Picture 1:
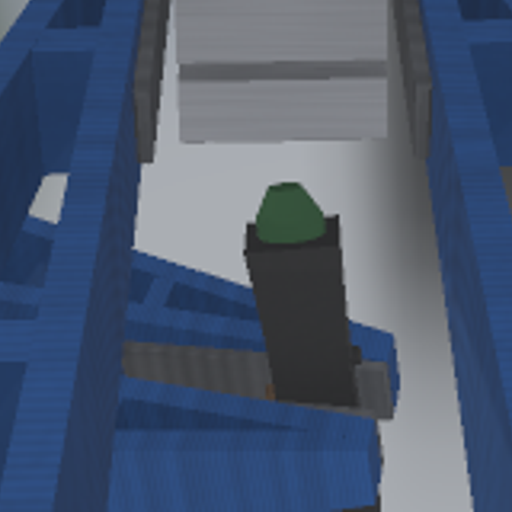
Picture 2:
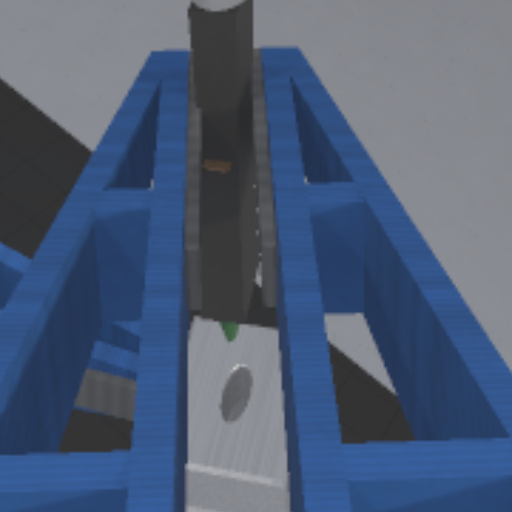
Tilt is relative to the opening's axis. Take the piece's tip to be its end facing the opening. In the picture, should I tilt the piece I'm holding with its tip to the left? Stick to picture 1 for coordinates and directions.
No
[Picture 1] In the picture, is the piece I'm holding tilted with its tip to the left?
Yes
